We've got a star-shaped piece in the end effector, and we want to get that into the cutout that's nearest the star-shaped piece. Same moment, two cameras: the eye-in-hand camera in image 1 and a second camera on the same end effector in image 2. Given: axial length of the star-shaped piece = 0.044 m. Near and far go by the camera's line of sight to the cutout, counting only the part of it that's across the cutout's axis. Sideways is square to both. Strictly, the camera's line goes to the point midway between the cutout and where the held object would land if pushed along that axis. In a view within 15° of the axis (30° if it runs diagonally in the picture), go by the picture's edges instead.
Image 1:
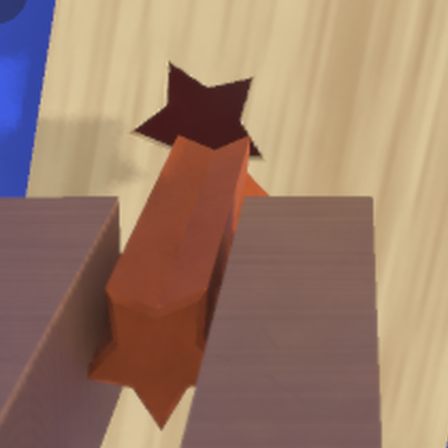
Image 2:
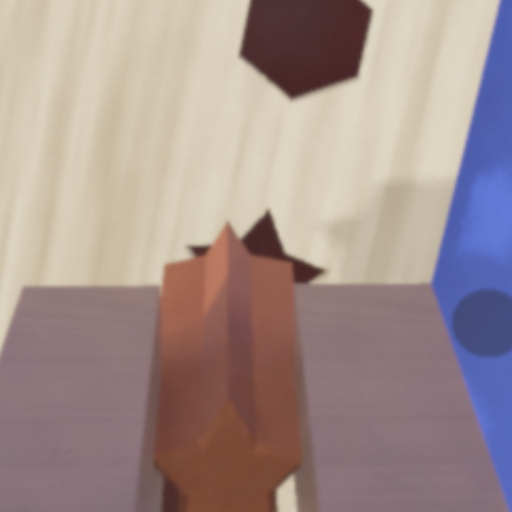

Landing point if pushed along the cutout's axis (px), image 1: (224, 155)
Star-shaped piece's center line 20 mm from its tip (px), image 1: (194, 245)
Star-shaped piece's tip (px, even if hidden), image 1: (216, 181)
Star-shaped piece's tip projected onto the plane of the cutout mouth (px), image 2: (228, 249)

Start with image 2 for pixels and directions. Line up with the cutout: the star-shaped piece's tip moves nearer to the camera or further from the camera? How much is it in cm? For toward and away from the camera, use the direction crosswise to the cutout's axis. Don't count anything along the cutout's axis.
Further, 0.38 cm

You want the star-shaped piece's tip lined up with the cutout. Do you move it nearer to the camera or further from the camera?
Further
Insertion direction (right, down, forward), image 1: [-0.01, -0.21, 0.98]
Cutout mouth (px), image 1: (200, 125)

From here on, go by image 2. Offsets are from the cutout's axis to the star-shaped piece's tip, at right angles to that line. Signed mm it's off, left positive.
2.8 mm
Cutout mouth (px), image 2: (254, 281)
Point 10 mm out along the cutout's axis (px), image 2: (255, 315)

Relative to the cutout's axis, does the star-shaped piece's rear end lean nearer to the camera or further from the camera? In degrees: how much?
0 degrees

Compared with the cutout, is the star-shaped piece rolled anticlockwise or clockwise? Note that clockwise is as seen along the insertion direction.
Anticlockwise

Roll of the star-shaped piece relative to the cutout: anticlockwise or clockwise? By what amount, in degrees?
Anticlockwise, 11 degrees
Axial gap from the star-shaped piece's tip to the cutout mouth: 0.97 cm
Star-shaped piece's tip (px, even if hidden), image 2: (228, 281)
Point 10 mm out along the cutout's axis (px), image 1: (189, 150)
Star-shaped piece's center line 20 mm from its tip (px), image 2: (228, 357)
